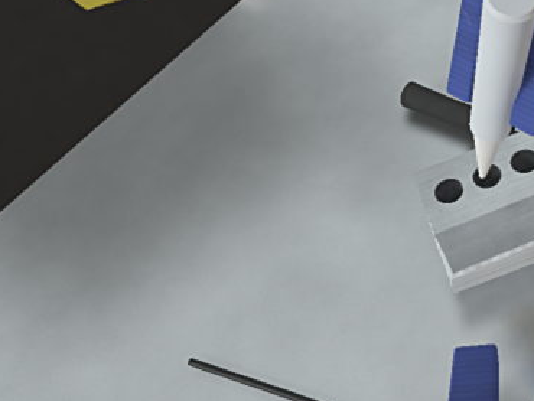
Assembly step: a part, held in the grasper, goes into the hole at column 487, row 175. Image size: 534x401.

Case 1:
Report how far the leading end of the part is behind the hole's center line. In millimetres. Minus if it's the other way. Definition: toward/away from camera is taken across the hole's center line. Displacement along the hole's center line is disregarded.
-14.4
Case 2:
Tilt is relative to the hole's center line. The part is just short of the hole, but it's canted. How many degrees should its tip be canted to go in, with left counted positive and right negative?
-12°
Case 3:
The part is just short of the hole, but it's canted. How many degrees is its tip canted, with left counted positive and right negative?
+12°
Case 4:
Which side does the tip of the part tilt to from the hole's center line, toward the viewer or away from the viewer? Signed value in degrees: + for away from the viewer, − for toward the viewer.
10
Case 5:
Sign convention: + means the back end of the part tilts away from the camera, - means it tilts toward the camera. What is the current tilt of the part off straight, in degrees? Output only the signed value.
-10
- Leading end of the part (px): (482, 175)
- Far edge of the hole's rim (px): (483, 164)
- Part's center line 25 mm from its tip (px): (488, 140)
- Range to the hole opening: 23.7 cm
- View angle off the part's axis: 28°
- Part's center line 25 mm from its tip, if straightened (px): (469, 132)
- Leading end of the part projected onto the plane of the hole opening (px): (491, 205)
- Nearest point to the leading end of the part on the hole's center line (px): (478, 144)
